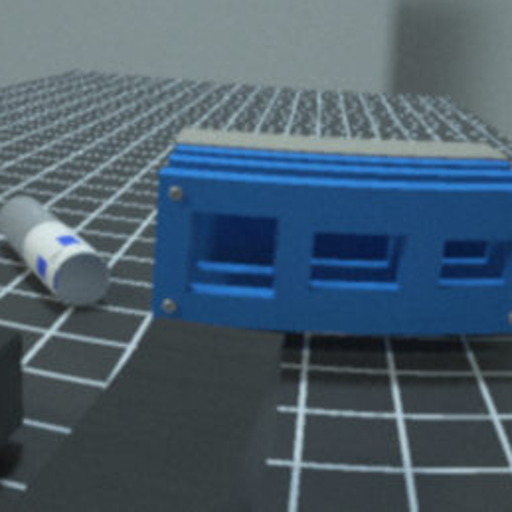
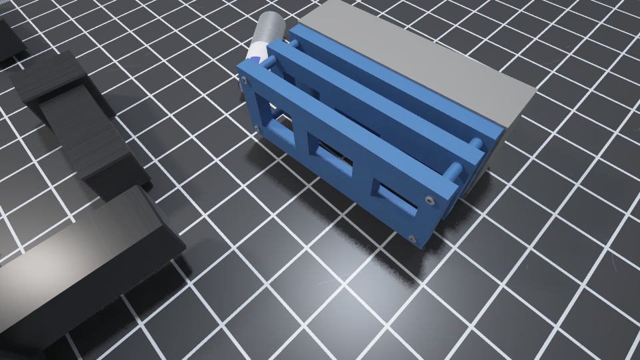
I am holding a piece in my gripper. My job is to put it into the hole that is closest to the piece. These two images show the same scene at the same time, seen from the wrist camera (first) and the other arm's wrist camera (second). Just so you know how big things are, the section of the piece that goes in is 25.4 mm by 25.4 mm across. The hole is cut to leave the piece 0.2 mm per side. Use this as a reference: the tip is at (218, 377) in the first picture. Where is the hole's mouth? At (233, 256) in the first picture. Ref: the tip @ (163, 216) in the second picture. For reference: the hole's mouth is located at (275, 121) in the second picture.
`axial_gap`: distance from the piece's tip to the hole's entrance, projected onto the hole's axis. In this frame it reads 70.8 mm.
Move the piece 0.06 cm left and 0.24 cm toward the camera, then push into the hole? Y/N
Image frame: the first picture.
No. Swing the piece's back end 9 deg right and 2 deg toward the camera, pivoting on its tip. Then make that move, and slide it straight in.

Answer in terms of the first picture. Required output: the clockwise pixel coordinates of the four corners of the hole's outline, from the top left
(191, 211), (280, 217), (273, 299), (186, 292)

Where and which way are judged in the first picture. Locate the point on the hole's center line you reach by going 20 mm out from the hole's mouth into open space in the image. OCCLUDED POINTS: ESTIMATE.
(229, 280)

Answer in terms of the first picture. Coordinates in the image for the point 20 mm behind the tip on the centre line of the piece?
(193, 428)

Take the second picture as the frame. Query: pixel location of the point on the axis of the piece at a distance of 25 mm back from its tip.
(110, 251)

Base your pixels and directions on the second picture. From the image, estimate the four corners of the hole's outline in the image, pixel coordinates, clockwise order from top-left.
(254, 91), (291, 115), (295, 149), (262, 126)

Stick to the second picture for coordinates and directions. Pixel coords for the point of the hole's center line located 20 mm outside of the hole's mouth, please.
(247, 144)

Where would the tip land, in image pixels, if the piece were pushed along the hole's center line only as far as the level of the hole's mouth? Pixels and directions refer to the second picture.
(276, 125)

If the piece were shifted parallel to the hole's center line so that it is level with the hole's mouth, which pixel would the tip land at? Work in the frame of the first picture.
(234, 263)

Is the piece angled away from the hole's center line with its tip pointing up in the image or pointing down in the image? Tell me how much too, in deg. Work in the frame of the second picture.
Down, 6 deg
